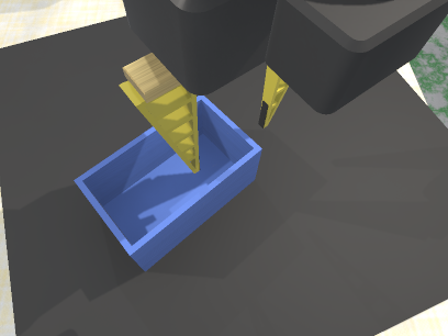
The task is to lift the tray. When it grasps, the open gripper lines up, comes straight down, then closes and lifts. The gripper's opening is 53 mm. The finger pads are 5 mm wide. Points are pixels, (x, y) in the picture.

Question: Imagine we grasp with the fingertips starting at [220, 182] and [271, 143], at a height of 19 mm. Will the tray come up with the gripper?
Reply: Yes.
